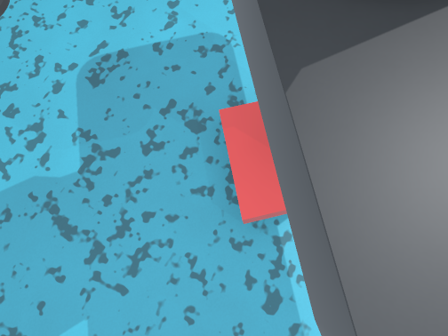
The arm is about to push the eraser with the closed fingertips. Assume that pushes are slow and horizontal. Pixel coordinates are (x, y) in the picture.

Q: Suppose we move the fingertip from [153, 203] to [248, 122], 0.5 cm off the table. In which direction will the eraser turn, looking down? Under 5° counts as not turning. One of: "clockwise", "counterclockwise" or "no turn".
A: clockwise
